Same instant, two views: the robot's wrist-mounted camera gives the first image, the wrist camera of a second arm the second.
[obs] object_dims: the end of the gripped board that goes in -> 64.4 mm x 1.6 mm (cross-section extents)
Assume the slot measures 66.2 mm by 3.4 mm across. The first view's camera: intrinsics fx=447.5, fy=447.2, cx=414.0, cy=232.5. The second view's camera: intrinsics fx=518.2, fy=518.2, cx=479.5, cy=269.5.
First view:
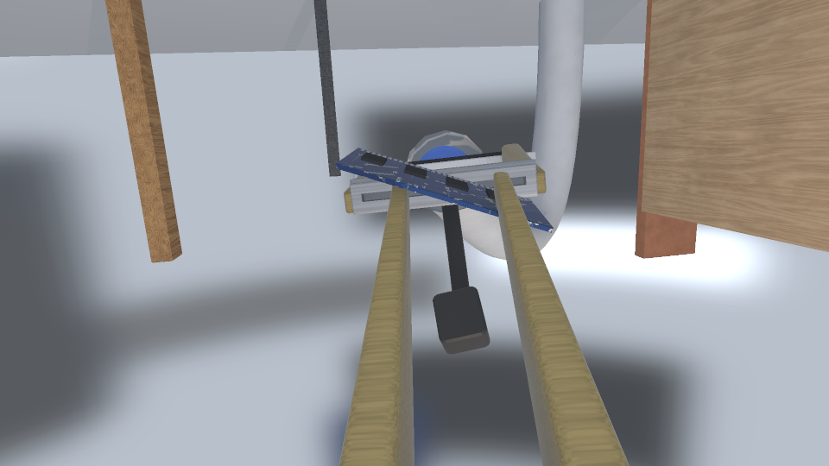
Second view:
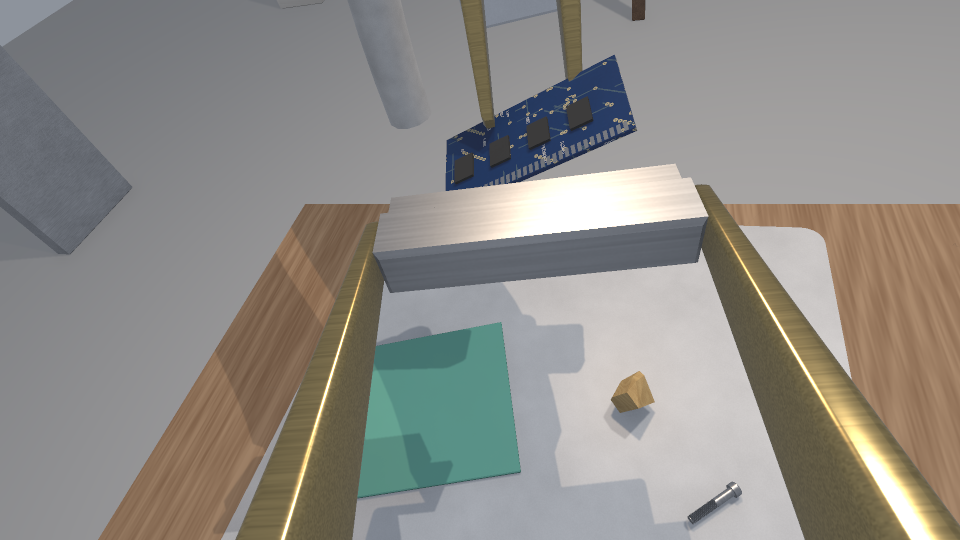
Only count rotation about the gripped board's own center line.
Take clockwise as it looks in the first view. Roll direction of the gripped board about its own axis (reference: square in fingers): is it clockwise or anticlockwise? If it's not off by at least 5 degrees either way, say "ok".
Clockwise

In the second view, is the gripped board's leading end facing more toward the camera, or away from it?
Toward

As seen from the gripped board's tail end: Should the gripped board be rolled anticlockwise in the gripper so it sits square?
Yes
